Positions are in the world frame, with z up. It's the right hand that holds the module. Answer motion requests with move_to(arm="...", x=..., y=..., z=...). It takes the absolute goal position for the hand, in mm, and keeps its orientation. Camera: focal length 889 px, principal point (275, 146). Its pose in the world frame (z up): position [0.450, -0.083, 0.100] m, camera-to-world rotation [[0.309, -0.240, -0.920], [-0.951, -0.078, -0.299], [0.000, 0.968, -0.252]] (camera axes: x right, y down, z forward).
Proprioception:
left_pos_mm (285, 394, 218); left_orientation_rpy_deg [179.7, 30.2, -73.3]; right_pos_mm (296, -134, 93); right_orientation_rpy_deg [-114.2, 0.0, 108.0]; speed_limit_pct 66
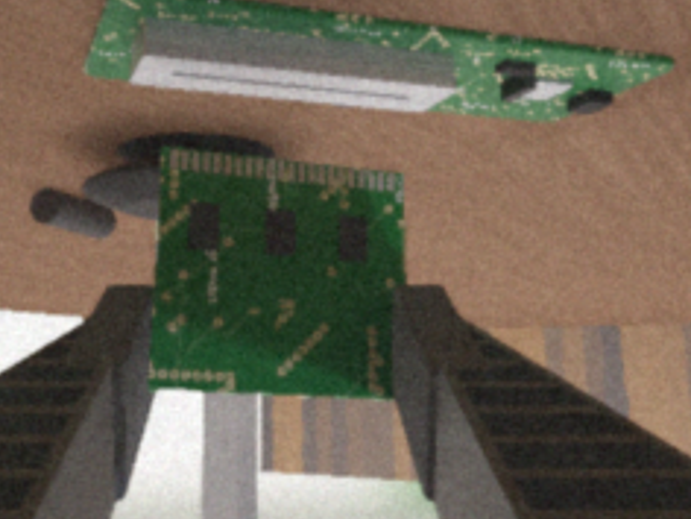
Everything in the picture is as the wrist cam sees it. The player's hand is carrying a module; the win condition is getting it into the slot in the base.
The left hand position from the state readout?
(285, 394, 218)
